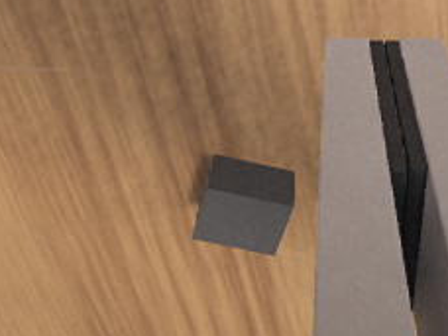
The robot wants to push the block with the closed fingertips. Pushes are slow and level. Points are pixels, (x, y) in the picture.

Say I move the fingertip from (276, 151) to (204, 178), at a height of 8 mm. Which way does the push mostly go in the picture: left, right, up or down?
left

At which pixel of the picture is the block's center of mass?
(244, 204)

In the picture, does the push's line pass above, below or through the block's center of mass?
Above it

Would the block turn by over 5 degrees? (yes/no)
yes
